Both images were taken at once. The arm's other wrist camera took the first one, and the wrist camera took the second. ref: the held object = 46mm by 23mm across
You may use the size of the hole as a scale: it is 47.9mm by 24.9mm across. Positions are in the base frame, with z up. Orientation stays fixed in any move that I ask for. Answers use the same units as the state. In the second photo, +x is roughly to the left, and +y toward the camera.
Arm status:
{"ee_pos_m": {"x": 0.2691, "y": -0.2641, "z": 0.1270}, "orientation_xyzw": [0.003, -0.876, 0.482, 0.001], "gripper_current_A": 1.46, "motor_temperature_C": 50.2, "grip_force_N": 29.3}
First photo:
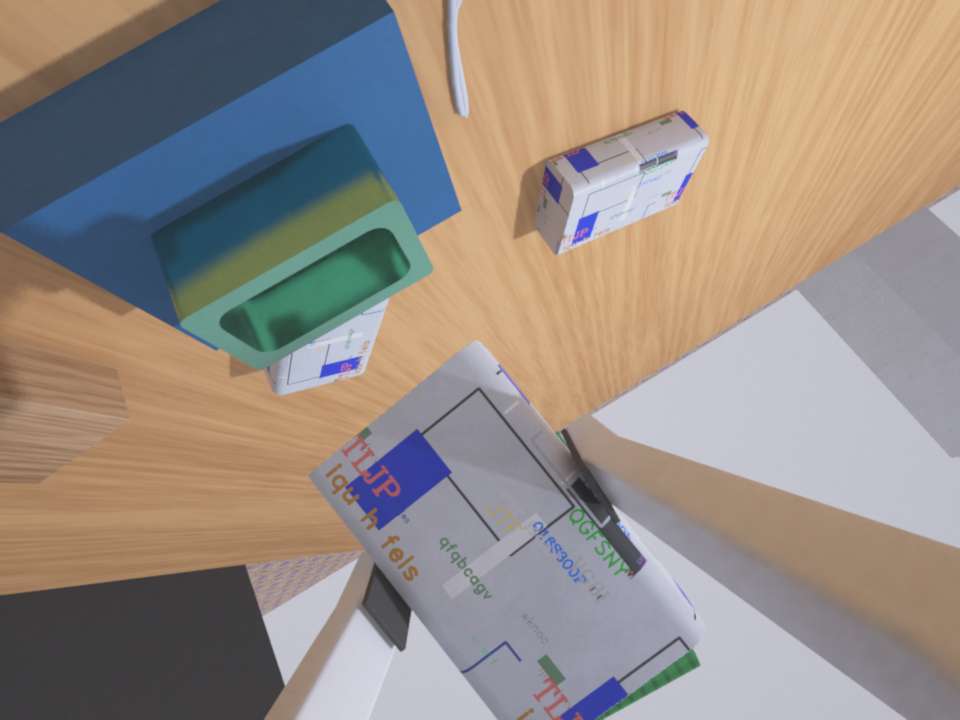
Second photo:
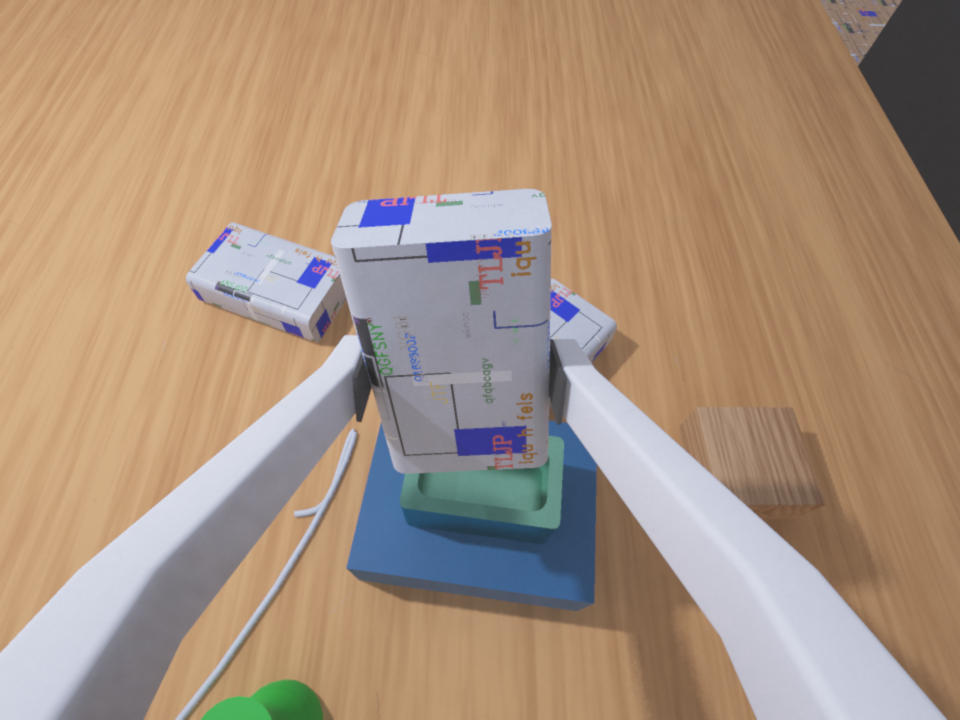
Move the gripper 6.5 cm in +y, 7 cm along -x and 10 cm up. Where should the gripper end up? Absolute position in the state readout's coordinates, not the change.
{"x": 0.1991, "y": -0.1991, "z": 0.2270}
